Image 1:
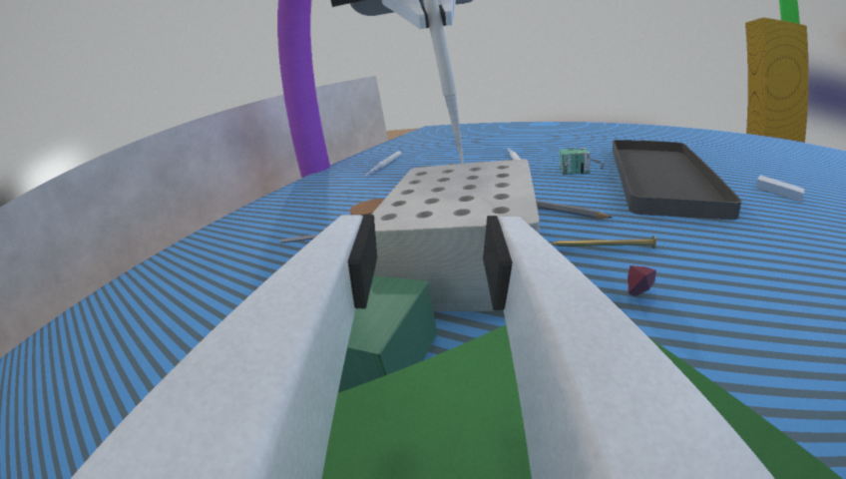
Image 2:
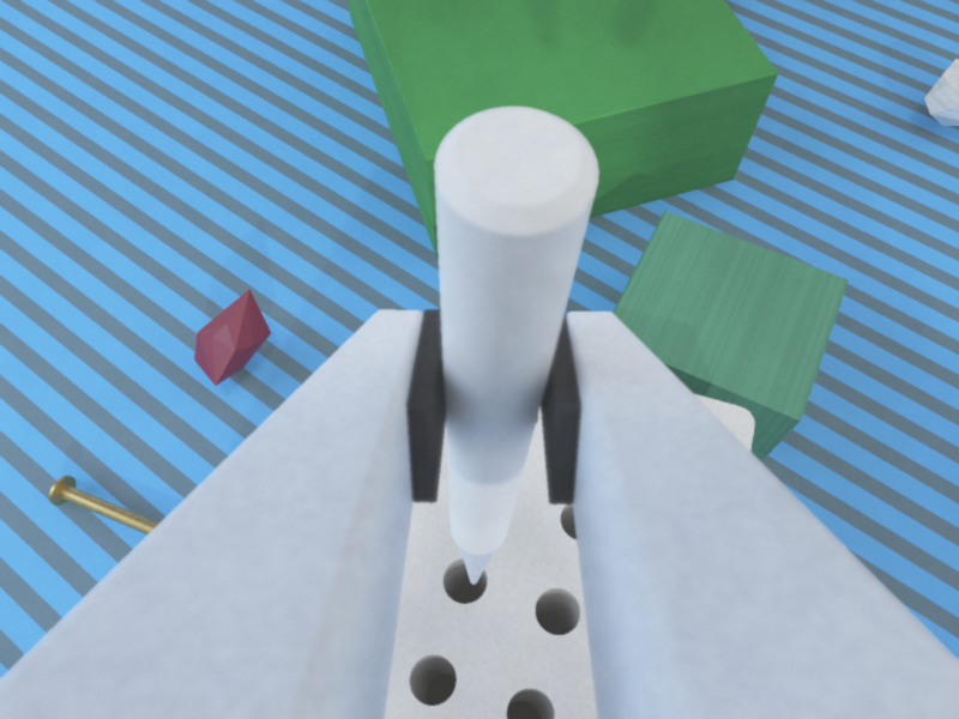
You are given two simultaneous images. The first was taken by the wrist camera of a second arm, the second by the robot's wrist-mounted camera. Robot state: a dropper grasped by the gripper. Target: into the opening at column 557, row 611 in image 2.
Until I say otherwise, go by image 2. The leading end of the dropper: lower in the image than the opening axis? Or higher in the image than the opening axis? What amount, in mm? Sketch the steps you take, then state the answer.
Tip at (473, 580), opening at (557, 611)
Gap along the axis ≈ 14.6 mm
Pushed straight in, it lands at (475, 594)
Its miss has a component of 17.5 px up in the image
Scale that way ≈ 4.78 px/mm
Offset = 17.5 / 4.78 = 3.7 mm
So: higher, 3.7 mm
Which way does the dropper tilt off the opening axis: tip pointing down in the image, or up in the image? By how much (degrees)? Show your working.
Tip at (473, 580)
50 mm back along its center line: (480, 519)
If it were straight, that would be at (466, 508)
The difference has a component of 10.6 px down in the image
At about 7.0 px/mm, that's 10.6 / 7.0 = 1.5 mm
Its rear end leans asin(1.5 / 50) = 2° that way, so its tip points up in the image
So: up, 2 degrees
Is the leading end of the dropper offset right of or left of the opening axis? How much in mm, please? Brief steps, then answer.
Tip at (473, 580), opening at (557, 611)
Gap along the axis ≈ 14.6 mm
Pushed straight in, it lands at (475, 594)
Its miss has a component of 82.1 px left
Scale that way ≈ 4.6 px/mm
Offset = 82.1 / 4.6 = 17.8 mm
So: left, 17.8 mm
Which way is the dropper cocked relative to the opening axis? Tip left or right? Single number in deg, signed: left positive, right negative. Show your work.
Tip at (473, 580)
50 mm back along its center line: (480, 519)
If it were straight, that would be at (466, 508)
The difference has a component of 13.6 px right
At about 7.13 px/mm, that's 13.6 / 7.13 = 1.9 mm
Its rear end leans asin(1.9 / 50) = 2° that way, so its tip points left
So: 2
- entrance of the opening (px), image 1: (437, 189)
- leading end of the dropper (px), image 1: (462, 165)
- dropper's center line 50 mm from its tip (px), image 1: (448, 88)
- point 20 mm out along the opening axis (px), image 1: (433, 160)
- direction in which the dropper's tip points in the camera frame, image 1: [0.20, 0.89, 0.40]
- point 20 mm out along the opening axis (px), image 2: (566, 594)
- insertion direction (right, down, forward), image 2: [0.01, 0.47, 0.88]
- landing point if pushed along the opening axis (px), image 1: (465, 186)
